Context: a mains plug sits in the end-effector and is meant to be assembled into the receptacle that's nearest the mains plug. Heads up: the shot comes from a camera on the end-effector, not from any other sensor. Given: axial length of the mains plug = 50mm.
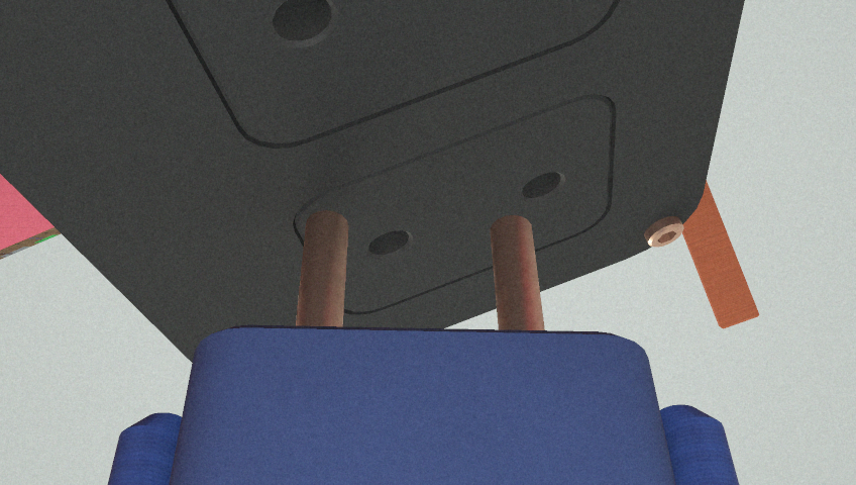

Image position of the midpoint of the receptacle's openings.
(466, 216)
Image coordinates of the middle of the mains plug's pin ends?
(419, 224)
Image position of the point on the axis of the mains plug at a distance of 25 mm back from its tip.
(422, 434)
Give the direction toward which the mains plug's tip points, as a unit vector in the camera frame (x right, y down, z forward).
[-0.02, -0.73, 0.68]
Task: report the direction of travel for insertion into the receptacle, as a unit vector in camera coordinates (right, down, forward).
[-0.32, -0.81, 0.49]
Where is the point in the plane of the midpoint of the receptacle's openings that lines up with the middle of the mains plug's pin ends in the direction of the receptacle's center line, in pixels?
(405, 188)
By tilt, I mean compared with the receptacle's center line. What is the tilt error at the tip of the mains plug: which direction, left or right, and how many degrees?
Right, 14.4°
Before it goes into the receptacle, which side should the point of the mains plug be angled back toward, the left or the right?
It should be angled back toward the left.
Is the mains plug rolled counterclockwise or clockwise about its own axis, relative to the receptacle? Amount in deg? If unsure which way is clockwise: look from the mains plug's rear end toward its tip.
Clockwise, 13.9 degrees
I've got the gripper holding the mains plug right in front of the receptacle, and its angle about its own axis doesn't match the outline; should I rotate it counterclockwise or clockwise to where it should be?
Rotate it 13.9° counterclockwise.
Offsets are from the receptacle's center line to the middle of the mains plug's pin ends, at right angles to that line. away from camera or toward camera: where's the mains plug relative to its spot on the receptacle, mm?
toward camera, 10 mm
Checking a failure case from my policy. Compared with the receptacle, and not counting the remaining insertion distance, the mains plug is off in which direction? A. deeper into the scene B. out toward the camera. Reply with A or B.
B
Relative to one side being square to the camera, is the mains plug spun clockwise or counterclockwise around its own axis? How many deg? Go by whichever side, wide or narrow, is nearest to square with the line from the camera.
Clockwise, 3.1 degrees
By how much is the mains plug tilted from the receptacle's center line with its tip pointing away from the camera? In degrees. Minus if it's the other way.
15.6
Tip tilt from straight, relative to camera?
15.6° away from the camera.
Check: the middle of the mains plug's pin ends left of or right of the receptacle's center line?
Left
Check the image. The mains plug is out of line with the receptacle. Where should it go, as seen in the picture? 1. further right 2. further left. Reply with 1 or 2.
1
